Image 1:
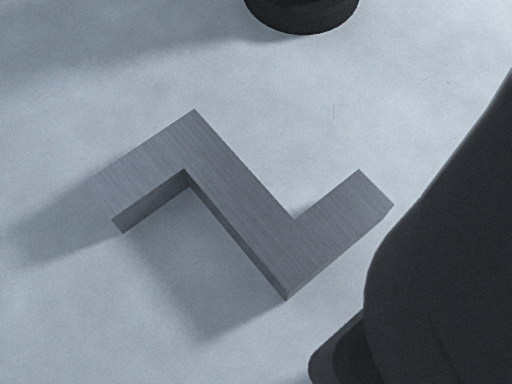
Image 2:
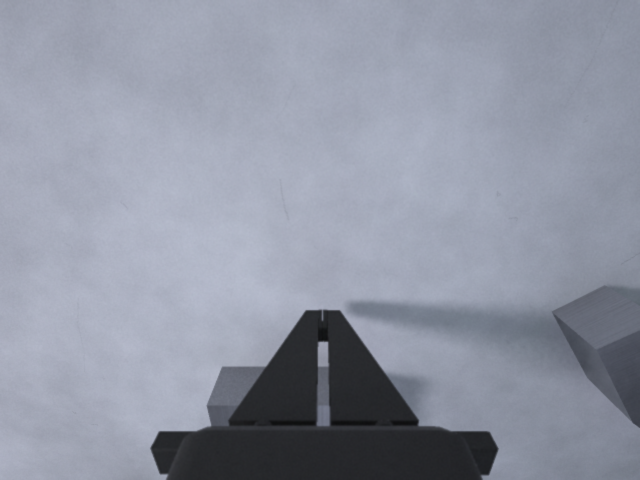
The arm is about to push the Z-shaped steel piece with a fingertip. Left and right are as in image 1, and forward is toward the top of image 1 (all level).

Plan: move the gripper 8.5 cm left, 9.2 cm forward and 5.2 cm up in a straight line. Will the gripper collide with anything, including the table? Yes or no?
No
